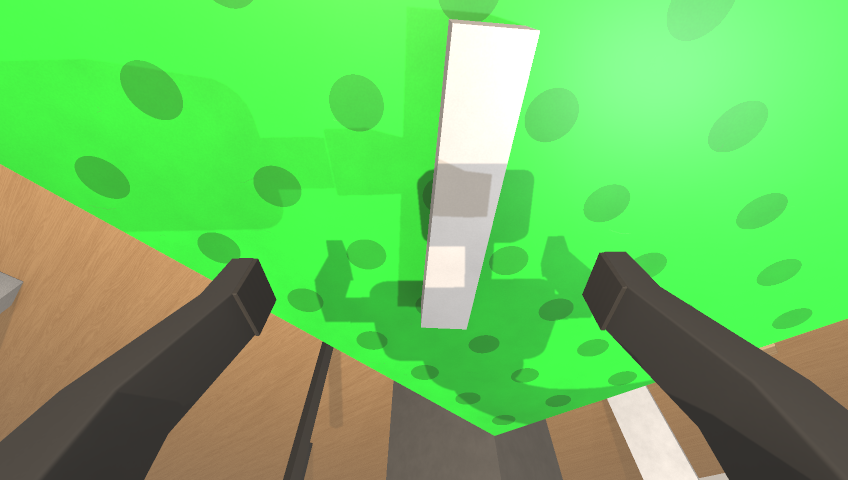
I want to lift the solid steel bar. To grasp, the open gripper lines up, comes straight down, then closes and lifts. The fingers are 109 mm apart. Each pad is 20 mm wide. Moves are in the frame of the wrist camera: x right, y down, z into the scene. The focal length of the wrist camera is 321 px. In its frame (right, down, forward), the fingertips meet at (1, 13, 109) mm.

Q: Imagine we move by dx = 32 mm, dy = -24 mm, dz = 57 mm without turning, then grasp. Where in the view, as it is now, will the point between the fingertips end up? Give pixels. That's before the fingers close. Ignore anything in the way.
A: (488, 217)

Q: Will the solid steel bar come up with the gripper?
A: Yes

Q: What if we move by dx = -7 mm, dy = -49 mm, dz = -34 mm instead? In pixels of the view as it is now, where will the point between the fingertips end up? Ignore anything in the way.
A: (402, 84)

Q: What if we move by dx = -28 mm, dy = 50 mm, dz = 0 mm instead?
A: (345, 424)

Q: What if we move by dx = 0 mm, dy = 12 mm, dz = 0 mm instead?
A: (428, 312)

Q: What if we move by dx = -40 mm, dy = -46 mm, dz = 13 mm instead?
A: (322, 151)

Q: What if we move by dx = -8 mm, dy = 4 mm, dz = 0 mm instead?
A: (404, 289)

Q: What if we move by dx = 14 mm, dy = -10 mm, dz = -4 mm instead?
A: (472, 248)

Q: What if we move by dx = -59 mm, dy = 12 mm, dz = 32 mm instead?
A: (292, 296)

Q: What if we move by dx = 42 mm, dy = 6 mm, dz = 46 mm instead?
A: (513, 277)
